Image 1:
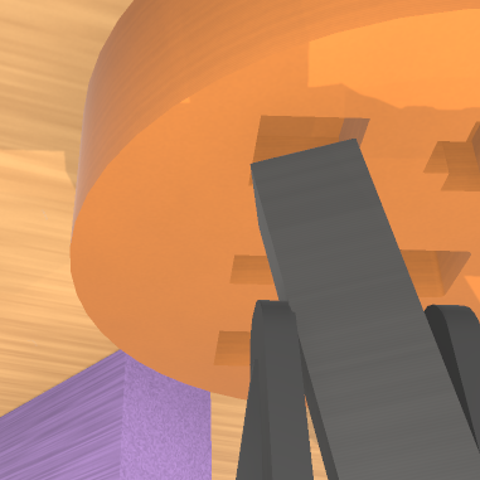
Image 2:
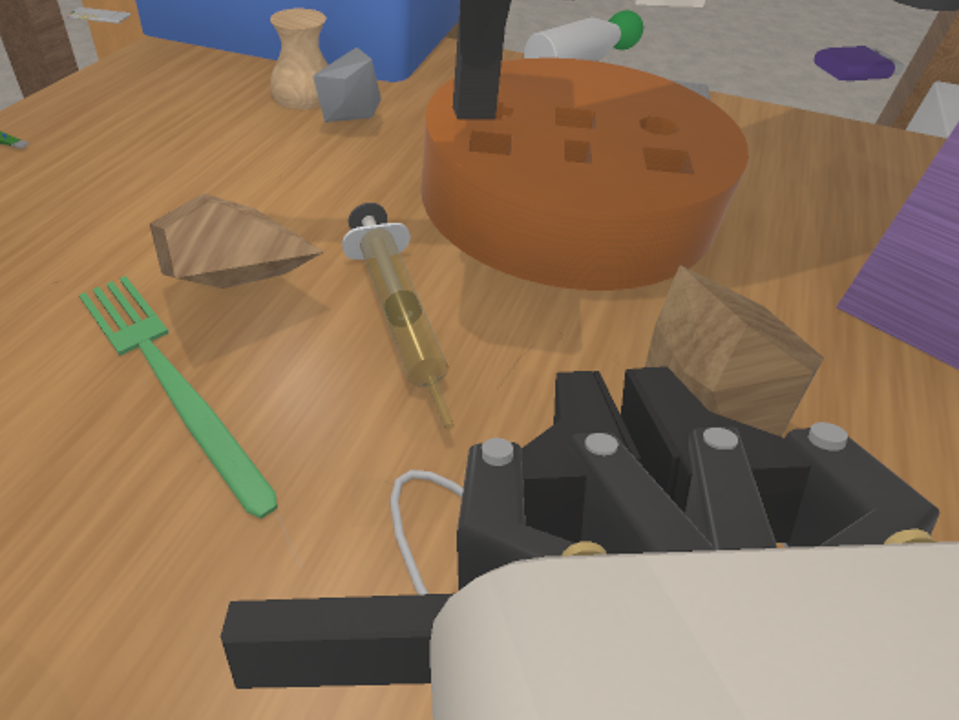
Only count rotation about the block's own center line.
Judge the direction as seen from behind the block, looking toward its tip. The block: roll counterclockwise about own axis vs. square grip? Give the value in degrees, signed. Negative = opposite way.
12
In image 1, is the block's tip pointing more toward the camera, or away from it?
Away
